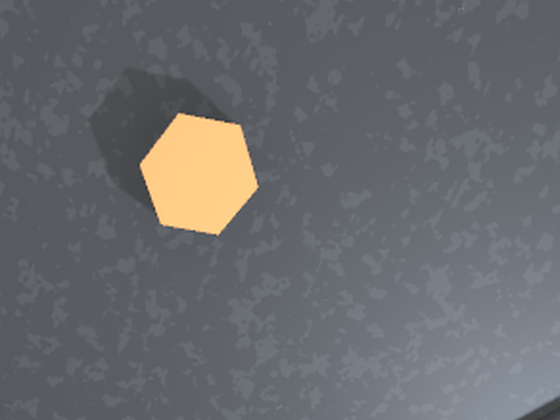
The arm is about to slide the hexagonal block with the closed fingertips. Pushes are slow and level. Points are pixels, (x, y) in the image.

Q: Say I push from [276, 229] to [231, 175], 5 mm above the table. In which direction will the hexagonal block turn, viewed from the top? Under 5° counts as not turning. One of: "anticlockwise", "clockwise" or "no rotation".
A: anticlockwise
